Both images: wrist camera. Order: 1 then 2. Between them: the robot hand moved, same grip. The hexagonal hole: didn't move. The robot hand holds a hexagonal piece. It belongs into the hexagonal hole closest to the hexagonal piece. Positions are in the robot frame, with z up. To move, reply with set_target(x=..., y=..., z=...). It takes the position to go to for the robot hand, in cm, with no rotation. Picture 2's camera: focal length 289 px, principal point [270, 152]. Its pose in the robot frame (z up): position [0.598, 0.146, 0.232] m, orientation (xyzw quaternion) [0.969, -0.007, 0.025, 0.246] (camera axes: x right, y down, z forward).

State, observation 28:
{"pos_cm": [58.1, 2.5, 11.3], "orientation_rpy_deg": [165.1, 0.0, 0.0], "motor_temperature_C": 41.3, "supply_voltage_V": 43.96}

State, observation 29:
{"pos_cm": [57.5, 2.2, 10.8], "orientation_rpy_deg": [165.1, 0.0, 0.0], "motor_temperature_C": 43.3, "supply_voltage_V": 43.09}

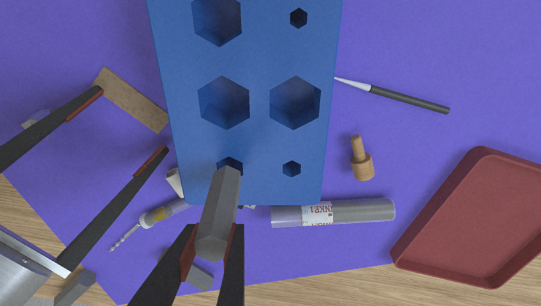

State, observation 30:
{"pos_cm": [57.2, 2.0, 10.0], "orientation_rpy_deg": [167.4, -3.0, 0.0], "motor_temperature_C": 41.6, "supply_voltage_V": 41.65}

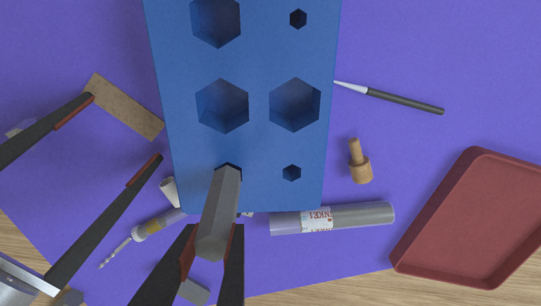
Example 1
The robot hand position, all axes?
[57.2, 2.0, 10.0]
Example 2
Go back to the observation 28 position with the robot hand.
set_target(x=58.1, y=2.5, z=11.3)
